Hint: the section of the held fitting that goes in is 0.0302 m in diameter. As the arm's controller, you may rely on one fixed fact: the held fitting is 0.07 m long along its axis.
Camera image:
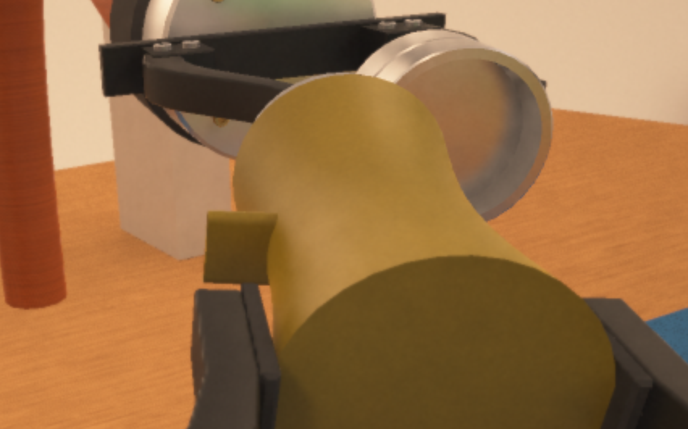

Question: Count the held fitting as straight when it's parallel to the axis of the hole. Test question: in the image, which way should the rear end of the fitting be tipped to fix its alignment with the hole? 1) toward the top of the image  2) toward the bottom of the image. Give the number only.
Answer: 1
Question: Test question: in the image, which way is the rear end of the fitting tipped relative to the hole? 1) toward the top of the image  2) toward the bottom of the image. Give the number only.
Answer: 2
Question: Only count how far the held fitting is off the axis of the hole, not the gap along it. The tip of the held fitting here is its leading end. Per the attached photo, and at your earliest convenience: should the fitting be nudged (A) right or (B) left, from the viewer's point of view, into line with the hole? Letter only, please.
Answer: A
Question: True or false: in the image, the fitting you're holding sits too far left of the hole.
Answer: True
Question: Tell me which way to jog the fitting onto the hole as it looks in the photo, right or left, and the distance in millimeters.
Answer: Right, 28.0 millimeters
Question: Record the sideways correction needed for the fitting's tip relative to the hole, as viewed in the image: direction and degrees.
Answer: Left, 3°
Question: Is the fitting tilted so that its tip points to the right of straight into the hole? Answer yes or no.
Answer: yes
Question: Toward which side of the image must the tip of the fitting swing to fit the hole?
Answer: Left
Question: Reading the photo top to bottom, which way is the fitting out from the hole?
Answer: Toward the top
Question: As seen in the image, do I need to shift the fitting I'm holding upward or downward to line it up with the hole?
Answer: downward
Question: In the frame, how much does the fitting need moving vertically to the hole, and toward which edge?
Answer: 1.9 mm, toward the bottom edge
